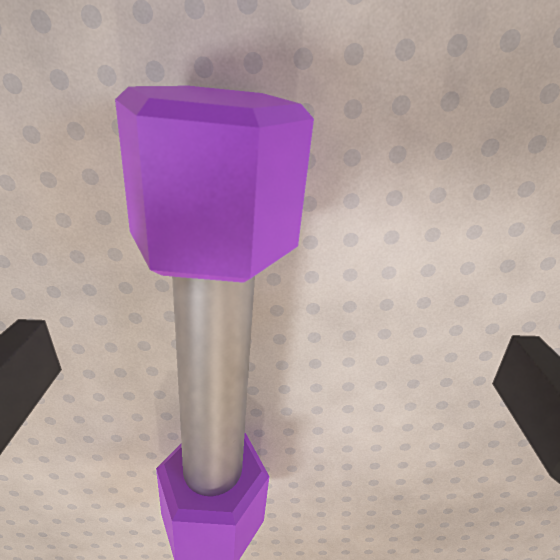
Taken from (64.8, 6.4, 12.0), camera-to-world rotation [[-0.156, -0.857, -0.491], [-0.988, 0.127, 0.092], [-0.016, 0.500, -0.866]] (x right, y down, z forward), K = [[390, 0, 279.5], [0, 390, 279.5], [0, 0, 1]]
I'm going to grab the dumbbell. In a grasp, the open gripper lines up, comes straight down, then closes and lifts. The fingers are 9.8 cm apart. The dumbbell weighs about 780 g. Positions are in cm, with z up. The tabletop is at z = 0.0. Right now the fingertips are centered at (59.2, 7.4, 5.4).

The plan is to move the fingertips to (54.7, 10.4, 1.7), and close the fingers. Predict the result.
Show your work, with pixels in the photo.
Open fingertips: (84, 386) and (351, 395)
Their height above the table: 1.7 cm
Way in: clear.
The fingers overlap it by 1.5 cm from their tips.
Width at the pads: 2.4 cm
Once gripped, the pads press on it head-on.
Weight: about 780 g
Center of mass: (213, 378), 0.9 cm horizontally from the middle of where it's gripped
The pads can hold that.
Answer: It's held firmly, and lifts cleanly.

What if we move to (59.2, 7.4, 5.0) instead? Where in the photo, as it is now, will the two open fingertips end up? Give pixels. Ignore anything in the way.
(63, 334) and (492, 348)

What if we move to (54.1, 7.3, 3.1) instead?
(161, 420) and (453, 429)

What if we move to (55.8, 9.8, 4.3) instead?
(49, 422) and (383, 433)

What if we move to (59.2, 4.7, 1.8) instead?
(204, 256) and (539, 267)

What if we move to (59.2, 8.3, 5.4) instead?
(15, 350) and (458, 365)
